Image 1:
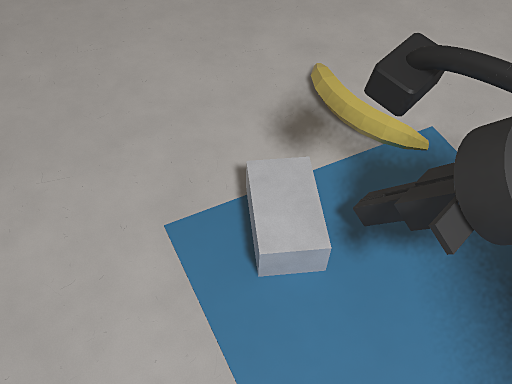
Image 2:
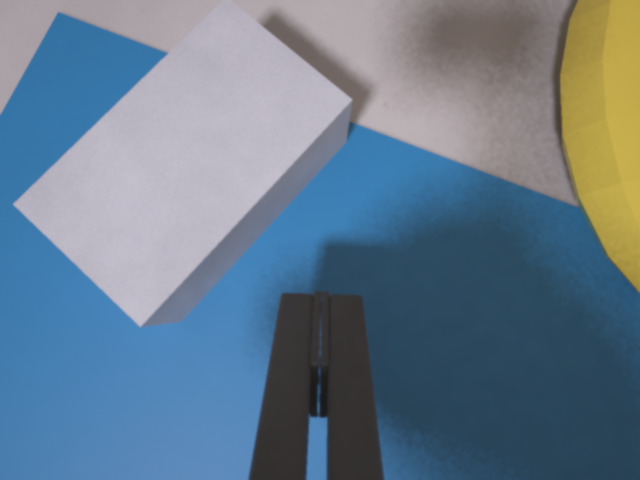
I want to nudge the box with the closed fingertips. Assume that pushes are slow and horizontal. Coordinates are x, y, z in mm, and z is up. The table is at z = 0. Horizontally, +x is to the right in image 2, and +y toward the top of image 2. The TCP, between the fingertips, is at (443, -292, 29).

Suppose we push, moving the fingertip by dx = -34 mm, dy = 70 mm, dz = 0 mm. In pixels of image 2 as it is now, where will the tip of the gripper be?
(218, 100)

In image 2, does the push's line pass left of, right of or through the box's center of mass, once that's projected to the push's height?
Right of it

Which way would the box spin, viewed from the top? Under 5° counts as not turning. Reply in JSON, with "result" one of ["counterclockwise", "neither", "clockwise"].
{"result": "counterclockwise"}

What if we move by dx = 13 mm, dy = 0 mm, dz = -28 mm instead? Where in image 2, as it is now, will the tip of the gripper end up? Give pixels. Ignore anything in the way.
(355, 313)

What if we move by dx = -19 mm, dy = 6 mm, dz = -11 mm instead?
(263, 297)

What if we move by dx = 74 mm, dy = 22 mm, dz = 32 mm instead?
(639, 225)

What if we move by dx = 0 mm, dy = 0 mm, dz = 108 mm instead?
(318, 397)

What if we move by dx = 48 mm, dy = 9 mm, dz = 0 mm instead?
(478, 286)

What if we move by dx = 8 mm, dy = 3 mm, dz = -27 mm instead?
(343, 305)
